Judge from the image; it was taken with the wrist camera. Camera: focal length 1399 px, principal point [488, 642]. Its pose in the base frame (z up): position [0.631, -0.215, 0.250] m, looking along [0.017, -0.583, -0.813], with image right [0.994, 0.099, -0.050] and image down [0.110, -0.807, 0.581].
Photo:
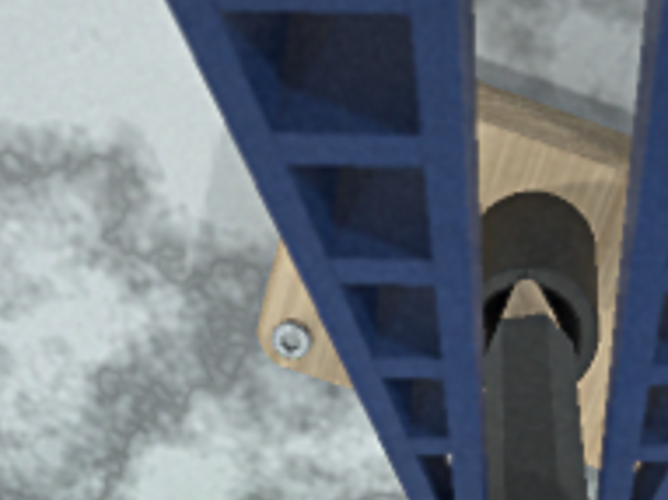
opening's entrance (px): [526, 336]
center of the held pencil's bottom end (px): [525, 273]
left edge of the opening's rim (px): [474, 333]
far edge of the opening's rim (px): [522, 384]
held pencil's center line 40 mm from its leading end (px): [534, 461]
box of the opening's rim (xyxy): [474, 287, 578, 384]
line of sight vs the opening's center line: 23°
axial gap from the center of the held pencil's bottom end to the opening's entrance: 5.4 mm
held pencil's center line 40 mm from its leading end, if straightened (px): [513, 424]
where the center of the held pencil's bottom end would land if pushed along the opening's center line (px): [526, 256]

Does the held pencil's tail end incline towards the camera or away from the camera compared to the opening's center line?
away

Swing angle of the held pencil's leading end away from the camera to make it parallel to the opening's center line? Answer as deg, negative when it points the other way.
6

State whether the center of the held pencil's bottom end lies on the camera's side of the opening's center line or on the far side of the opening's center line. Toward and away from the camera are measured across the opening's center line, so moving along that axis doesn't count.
camera's side

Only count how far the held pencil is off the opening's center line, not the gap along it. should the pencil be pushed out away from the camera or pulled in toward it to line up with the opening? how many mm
pushed out away from the camera, 10.4 mm

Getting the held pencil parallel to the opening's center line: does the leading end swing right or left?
right

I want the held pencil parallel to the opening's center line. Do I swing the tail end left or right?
left

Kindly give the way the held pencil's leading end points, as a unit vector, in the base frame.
[-0.06, 0.09, -0.99]

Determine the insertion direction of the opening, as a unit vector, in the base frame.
[0.00, 0.00, -1.00]

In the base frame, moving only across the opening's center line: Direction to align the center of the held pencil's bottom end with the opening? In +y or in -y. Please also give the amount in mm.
-y, 10.4 mm
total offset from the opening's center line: 10.5 mm
